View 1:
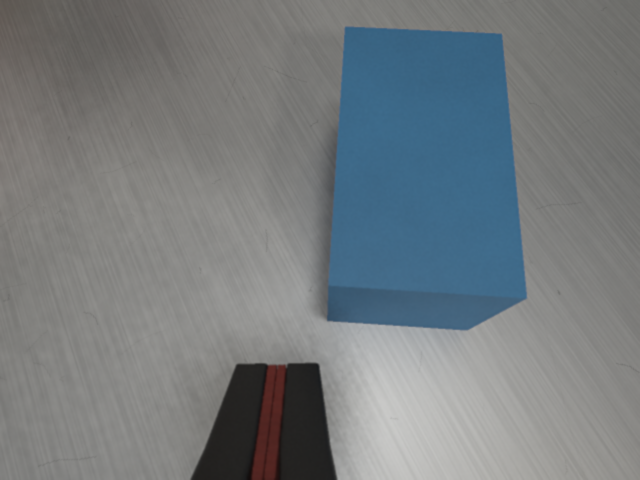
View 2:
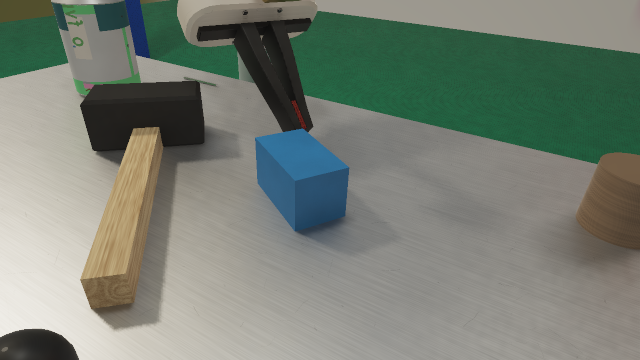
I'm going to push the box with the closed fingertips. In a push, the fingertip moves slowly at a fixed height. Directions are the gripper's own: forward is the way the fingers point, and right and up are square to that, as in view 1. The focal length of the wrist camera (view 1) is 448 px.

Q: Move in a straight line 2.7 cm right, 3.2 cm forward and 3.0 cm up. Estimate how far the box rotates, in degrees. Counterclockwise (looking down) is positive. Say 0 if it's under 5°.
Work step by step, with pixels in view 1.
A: The push goes from (280, 402) to (385, 221).
In view 1, it goes mostly up.
The center of mass is at (409, 186). Projected to the push's height, it's at (412, 178).
The push's line passes through the center of mass.
Pushing up, through the center of mass, slides it with almost no turn.
Answer: 0

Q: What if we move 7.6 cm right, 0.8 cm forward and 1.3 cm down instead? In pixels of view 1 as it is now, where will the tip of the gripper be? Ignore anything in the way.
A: (580, 412)

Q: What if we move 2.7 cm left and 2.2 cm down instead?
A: (178, 466)
